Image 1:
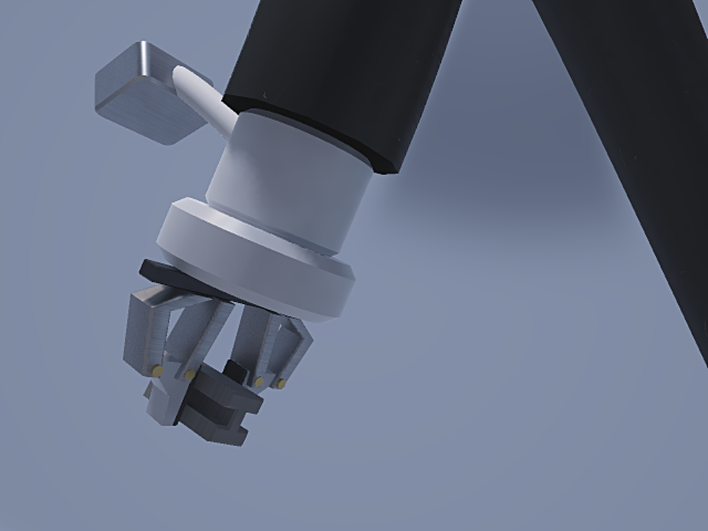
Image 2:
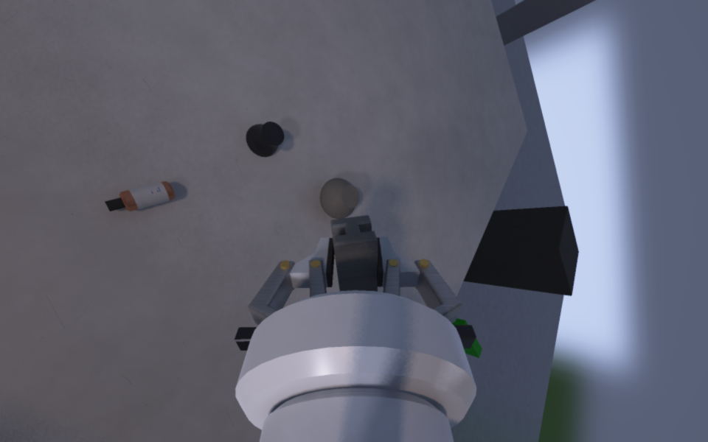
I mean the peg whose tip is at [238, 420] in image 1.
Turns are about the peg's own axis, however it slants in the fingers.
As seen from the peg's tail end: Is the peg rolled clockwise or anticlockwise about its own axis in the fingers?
Anticlockwise
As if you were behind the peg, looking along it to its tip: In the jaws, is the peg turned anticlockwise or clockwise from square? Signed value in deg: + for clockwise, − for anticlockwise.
-8
